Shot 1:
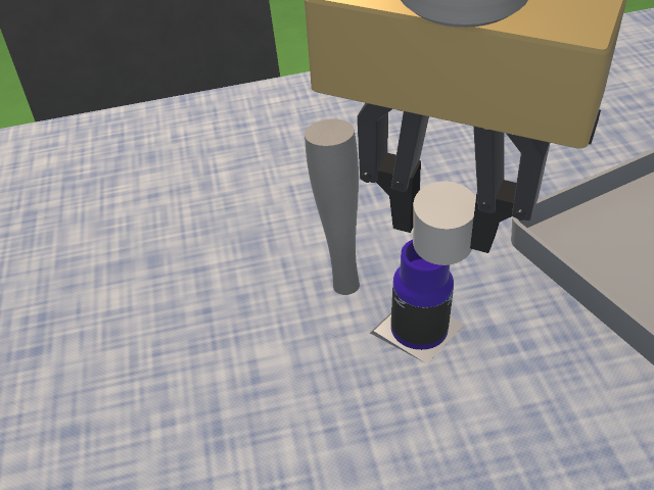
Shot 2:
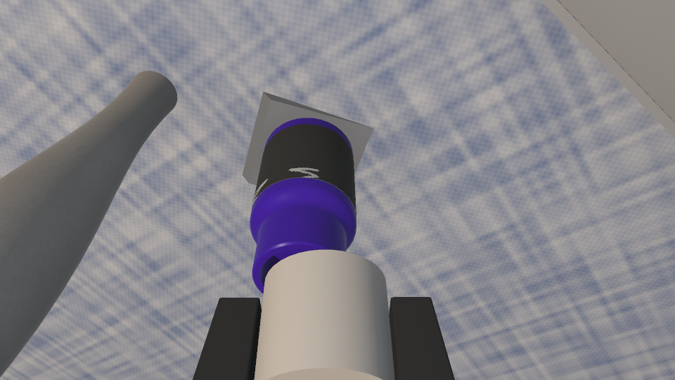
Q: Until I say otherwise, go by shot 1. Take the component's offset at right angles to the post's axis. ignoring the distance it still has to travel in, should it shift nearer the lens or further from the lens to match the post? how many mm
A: nearer the lens, 2.5 mm

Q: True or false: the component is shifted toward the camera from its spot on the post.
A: False

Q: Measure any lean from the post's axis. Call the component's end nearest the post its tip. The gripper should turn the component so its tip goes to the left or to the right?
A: So the tip goes to the left.

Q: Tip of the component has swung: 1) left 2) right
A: 2

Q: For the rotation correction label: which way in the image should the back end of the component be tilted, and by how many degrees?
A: Right, 2°

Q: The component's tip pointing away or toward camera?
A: away

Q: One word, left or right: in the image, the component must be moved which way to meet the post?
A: left

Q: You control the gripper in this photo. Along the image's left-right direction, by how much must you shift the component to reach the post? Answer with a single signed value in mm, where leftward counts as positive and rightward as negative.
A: +7.4 mm

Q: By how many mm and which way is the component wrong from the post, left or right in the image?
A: 7.4 mm right
